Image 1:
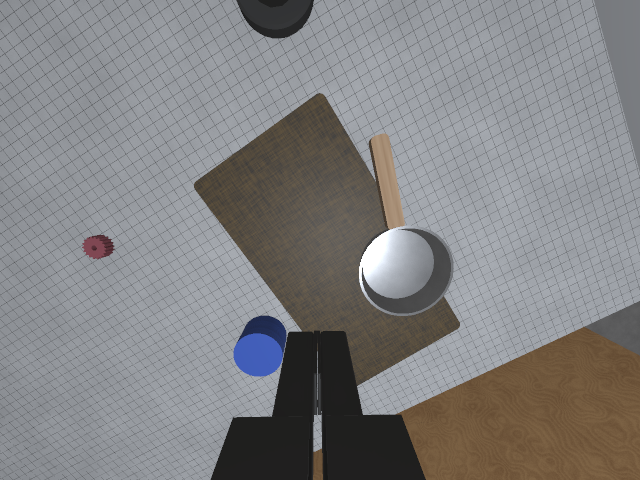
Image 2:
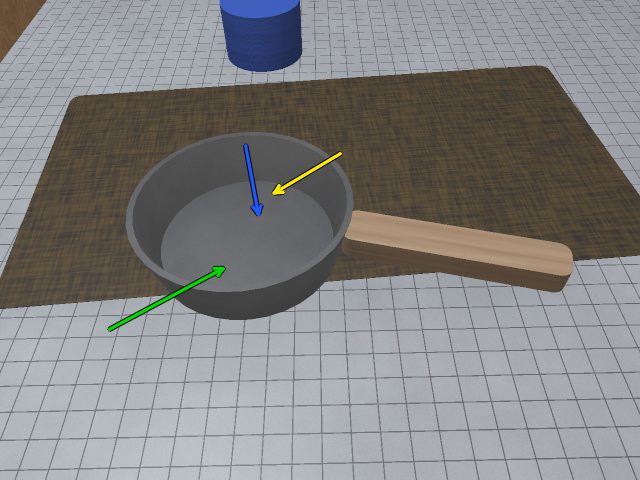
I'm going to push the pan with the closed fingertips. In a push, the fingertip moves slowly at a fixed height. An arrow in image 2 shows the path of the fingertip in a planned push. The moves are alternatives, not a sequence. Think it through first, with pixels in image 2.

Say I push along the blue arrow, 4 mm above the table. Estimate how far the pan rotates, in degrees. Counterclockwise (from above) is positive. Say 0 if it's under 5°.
Center of mass: [263, 231]
Path: [245, 145] to [258, 213]
Looking along the push, its line passes 1 mm right of the center of mass.
That leaves almost no lever to turn it.
Answer: 0

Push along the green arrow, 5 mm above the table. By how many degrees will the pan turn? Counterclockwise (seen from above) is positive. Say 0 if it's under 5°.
Center of mass: [263, 231]
Path: [109, 329] to [223, 268]
Looking along the push, its line passes 4 mm right of the center of mass.
That leaves almost no lever to turn it.
Answer: 0
